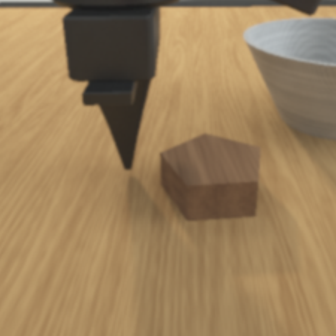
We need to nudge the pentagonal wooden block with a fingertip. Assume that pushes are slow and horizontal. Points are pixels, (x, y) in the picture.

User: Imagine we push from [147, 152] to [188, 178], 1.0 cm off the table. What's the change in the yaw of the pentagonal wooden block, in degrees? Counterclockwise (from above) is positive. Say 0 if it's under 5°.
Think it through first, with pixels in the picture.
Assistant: In the picture, it goes mostly right.
The center of mass is at [213, 175].
The push's line passes below the center of mass.
Pushing right, below the center of mass, turns it counterclockwise.
Answer: 26
